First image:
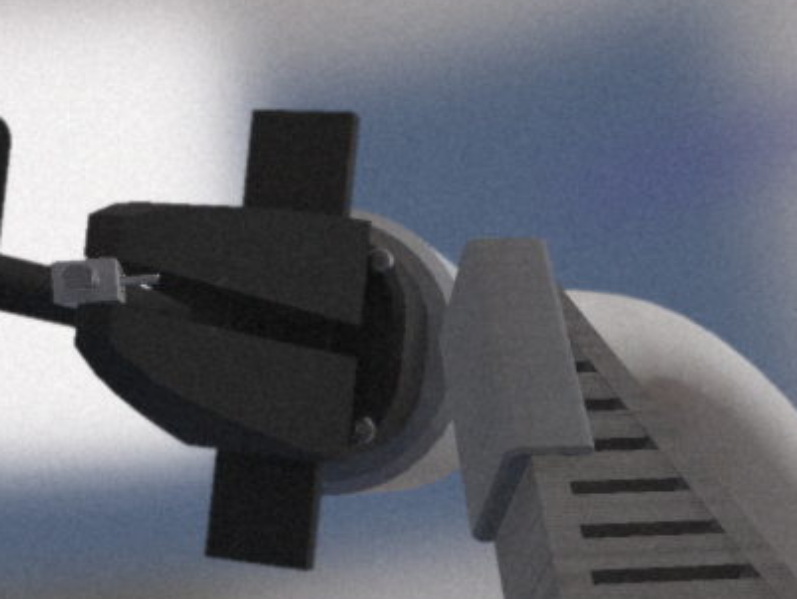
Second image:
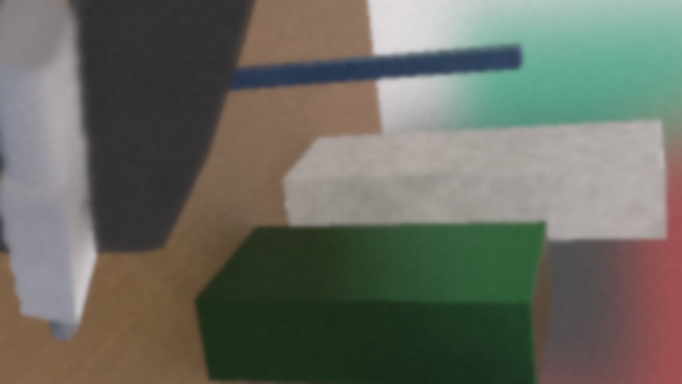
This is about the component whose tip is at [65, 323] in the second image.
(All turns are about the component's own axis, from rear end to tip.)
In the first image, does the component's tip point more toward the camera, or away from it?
toward
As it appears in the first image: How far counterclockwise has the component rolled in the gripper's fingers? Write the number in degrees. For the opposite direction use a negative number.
11
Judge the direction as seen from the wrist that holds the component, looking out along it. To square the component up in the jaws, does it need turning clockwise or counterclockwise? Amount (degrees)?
11 degrees counterclockwise
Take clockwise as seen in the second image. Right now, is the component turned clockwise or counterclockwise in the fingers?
clockwise
